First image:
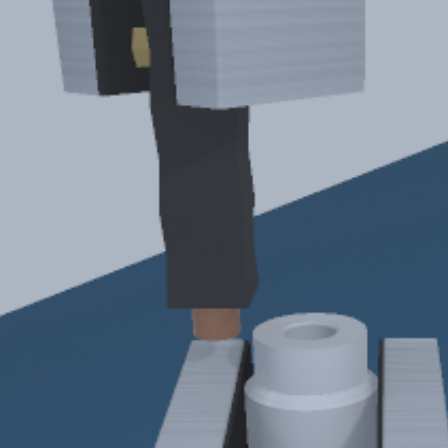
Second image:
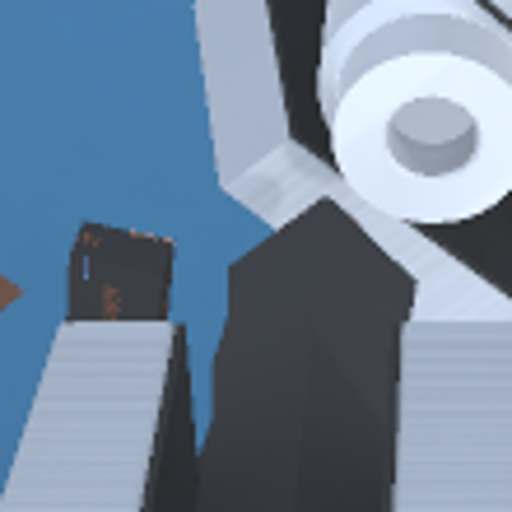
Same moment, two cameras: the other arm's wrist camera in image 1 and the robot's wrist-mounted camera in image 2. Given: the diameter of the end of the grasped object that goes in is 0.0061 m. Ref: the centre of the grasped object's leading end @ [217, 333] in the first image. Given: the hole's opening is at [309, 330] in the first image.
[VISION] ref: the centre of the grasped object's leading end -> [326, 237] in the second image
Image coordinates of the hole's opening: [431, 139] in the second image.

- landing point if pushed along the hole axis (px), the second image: [326, 236]
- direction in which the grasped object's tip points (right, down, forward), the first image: [0.00, 0.95, 0.32]
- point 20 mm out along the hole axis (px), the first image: [304, 182]

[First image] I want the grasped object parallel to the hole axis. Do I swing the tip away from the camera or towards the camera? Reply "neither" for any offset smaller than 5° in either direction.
neither
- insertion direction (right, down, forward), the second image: [0.00, -0.57, 0.82]
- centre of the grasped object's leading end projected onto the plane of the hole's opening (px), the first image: [217, 334]
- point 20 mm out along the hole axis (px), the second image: [427, 289]
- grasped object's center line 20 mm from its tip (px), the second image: [311, 391]
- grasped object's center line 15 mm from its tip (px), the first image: [209, 222]

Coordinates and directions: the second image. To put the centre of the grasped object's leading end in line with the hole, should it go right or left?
right

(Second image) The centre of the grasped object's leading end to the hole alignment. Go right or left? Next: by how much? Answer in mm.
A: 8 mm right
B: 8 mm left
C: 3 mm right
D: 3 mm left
A
